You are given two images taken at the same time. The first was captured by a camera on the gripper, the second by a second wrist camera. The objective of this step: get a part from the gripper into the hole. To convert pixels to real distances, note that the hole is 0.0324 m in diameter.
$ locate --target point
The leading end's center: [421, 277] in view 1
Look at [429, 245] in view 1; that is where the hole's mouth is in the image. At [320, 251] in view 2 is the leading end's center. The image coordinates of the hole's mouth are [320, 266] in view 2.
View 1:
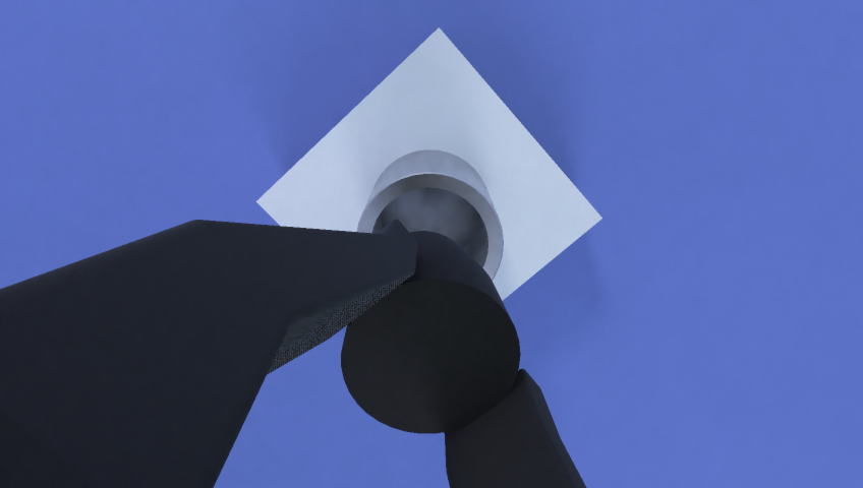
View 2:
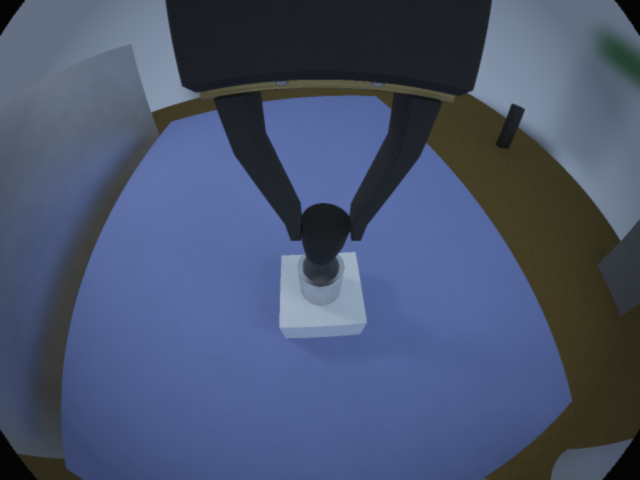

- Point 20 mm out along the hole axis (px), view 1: [429, 268]
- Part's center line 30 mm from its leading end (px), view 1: [429, 343]
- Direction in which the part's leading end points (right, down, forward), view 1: [-0.06, -0.38, 0.92]
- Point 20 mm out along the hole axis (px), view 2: [320, 253]
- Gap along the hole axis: 24 mm
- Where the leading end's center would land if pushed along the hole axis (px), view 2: [320, 268]
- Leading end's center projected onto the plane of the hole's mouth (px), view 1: [422, 248]
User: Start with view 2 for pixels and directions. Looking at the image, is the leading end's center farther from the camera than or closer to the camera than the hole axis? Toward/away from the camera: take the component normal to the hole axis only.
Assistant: Closer
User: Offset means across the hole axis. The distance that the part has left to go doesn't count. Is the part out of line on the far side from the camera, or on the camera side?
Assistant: On the camera side, 2 mm.
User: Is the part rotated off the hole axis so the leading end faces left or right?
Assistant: Left
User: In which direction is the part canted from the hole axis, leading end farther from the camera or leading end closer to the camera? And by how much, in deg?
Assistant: Farther, 1°
